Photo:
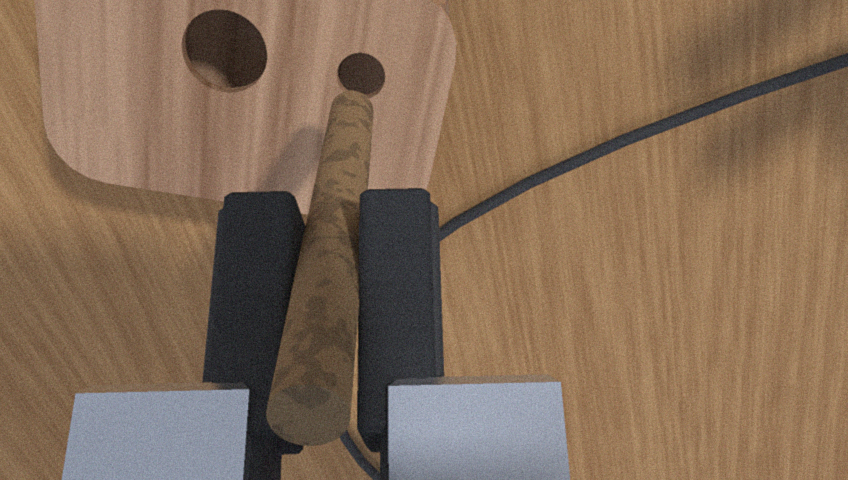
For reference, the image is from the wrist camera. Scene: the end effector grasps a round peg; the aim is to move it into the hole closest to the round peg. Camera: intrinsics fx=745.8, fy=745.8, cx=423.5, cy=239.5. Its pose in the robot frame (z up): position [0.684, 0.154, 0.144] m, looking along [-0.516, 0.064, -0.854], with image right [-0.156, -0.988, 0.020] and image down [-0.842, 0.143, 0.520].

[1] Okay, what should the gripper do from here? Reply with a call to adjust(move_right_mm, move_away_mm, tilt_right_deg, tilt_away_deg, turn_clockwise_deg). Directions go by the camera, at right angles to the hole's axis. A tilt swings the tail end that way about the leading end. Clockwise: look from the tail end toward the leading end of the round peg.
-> adjust(0.5, 0.6, 0, 0, 0)

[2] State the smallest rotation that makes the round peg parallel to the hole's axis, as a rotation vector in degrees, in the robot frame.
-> [0, 0, 0]

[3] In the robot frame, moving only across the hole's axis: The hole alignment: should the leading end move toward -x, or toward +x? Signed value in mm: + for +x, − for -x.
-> -0.8

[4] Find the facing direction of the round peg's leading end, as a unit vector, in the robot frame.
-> [0.00, 0.01, -1.00]
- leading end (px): (352, 111)
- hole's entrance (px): (360, 76)
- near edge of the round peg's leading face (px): (355, 90)
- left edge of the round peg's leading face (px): (330, 107)
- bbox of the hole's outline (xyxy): [336, 52, 385, 99]
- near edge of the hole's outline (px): (364, 53)
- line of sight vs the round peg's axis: 22°
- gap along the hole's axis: 19.0 mm
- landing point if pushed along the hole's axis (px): (358, 72)
